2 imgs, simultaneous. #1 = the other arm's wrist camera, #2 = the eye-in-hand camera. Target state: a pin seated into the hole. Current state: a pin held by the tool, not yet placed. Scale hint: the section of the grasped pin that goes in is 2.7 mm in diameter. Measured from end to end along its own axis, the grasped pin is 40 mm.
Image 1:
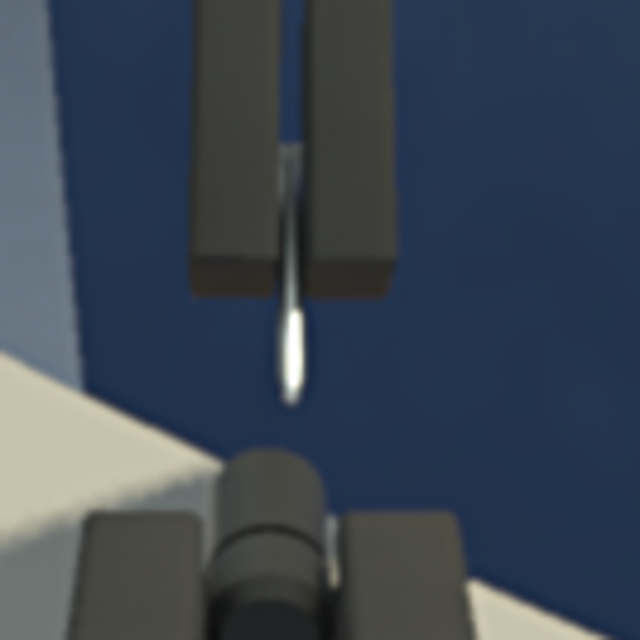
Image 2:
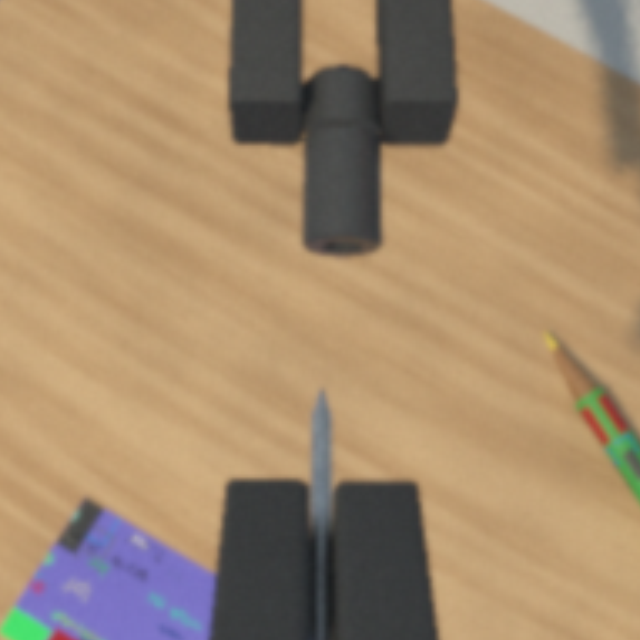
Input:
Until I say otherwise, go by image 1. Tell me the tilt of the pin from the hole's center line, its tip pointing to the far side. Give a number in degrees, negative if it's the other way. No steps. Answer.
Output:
+21
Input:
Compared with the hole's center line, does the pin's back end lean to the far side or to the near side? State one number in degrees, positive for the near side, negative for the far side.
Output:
+21
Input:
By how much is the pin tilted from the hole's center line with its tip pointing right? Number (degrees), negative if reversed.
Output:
-1
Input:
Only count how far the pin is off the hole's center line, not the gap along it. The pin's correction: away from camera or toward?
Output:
Away from the camera.
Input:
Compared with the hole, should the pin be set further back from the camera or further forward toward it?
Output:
Further back
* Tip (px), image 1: [292, 402]
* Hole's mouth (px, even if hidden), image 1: [267, 498]
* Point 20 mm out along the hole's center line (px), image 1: [265, 407]
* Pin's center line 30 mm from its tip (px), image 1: [289, 214]
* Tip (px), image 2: [321, 388]
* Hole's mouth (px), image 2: [342, 247]
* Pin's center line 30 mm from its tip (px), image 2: [320, 618]
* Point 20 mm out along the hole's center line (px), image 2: [342, 401]
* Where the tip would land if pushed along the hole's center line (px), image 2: [322, 245]
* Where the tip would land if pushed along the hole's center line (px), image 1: [296, 487]
